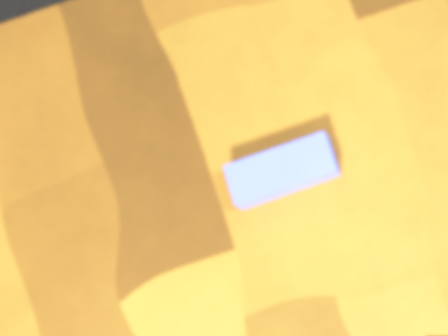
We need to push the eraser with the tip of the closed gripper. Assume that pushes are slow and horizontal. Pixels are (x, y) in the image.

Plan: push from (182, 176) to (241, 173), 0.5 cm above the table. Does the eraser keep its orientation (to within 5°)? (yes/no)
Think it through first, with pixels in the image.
In the image, it goes mostly right.
The center of mass is at (283, 170).
The push's line passes through the center of mass.
Pushing right, through the center of mass, slides it with almost no turn.
Answer: yes
